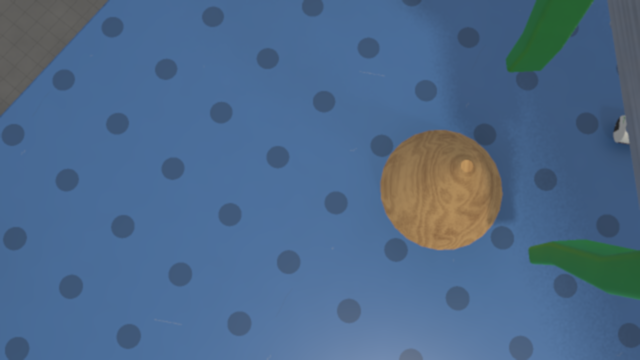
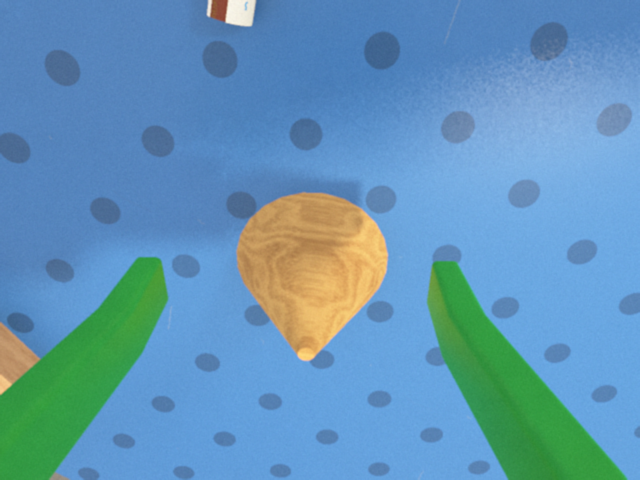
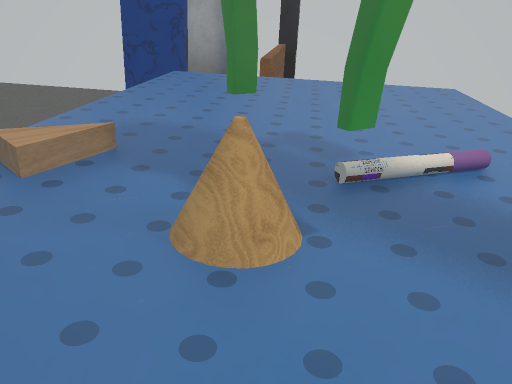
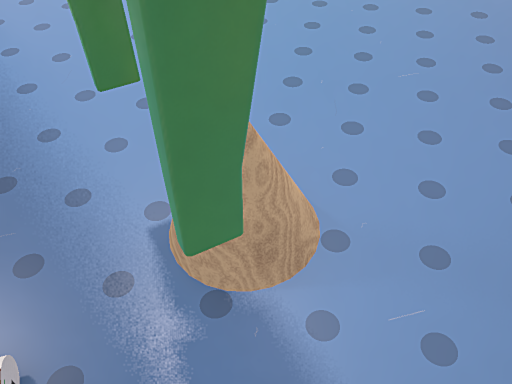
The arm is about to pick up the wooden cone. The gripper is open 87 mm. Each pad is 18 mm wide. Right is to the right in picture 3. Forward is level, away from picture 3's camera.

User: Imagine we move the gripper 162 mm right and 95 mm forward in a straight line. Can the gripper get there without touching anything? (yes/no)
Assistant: yes
